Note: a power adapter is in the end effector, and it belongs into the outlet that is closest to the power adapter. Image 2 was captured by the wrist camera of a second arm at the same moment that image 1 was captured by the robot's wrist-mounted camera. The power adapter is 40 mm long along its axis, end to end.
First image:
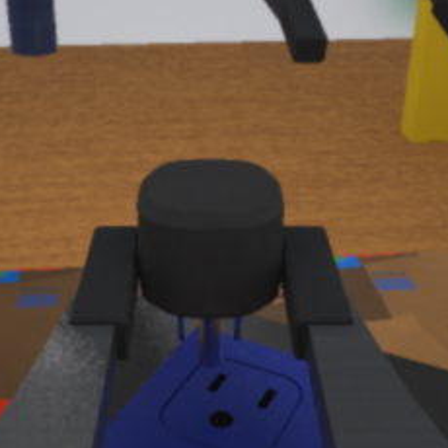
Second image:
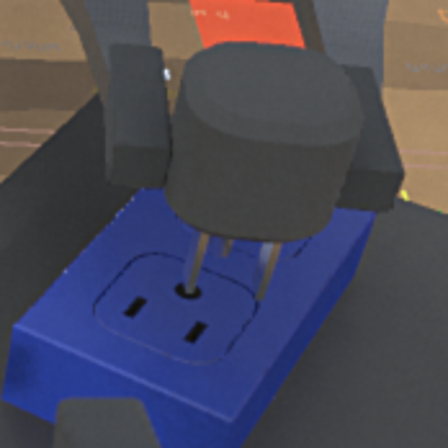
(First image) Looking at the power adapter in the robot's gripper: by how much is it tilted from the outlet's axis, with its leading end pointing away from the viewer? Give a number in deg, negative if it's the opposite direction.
-0.3
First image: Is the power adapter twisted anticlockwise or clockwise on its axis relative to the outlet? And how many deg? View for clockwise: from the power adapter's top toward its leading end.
27.2° anticlockwise
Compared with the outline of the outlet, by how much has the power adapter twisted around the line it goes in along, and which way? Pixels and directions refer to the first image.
Anticlockwise, 27.2°.
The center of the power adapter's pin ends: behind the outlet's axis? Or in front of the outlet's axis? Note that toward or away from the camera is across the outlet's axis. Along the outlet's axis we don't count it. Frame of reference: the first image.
behind
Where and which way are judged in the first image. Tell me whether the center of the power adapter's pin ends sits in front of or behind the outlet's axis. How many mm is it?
4.1 mm behind
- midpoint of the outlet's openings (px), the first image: (232, 403)
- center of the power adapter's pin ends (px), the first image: (209, 346)
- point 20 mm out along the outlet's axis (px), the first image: (234, 331)
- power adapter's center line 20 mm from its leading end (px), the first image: (209, 270)
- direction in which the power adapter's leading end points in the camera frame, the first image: [0.00, 0.89, 0.47]
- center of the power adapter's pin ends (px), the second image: (220, 270)
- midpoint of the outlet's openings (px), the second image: (176, 306)
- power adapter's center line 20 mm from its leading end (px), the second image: (246, 181)
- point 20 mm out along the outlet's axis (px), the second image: (198, 222)
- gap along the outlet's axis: 12.8 mm
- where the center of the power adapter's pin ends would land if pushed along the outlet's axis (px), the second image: (205, 323)
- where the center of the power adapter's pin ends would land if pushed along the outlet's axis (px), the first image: (209, 391)
